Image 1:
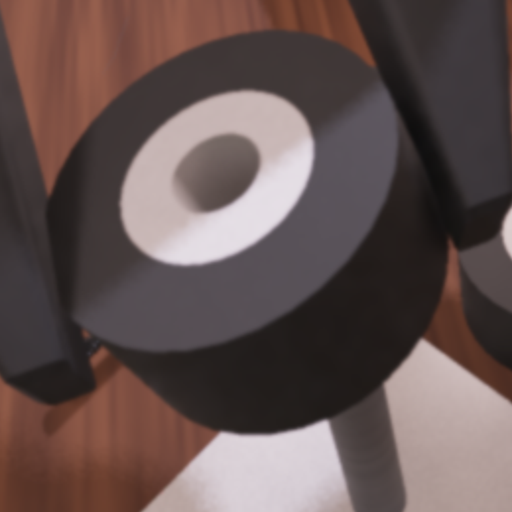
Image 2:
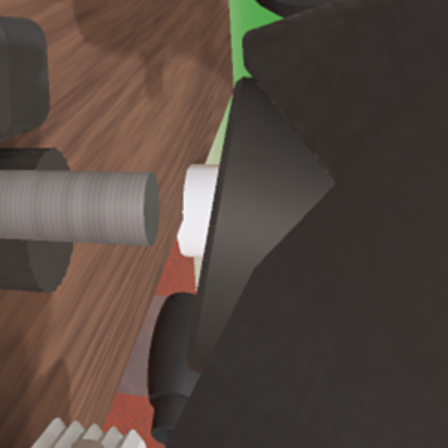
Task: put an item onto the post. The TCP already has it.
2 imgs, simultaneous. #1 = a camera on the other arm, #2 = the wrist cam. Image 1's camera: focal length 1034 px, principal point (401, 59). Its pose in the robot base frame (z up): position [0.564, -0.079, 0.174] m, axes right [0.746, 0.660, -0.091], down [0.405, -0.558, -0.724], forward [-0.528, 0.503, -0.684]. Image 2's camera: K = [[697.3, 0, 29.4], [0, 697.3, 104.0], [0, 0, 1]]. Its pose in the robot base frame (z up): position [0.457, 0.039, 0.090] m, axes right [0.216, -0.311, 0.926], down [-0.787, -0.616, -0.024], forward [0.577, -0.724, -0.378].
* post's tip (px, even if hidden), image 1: (321, 263)
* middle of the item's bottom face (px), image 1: (290, 273)
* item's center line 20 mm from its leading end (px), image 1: (217, 174)
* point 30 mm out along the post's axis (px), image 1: (278, 90)
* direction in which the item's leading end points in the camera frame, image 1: [0.28, 0.64, 0.71]
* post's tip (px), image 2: (151, 208)
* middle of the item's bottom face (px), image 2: (211, 219)
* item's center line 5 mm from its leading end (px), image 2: (251, 227)
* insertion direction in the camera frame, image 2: [-0.93, 0.02, 0.38]
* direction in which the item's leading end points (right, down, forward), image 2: [-0.94, -0.17, 0.29]
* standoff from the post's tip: 6 mm
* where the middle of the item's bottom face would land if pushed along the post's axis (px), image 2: (161, 217)
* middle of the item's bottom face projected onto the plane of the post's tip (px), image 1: (299, 305)

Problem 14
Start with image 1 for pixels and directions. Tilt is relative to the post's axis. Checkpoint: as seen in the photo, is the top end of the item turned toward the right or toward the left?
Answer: left

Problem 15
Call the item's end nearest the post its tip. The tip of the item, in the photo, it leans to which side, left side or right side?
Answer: right

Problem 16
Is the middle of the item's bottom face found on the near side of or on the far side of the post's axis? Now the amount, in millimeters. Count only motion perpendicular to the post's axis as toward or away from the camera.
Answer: near side, 5 mm

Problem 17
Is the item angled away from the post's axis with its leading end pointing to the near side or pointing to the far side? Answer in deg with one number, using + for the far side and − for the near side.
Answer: 1
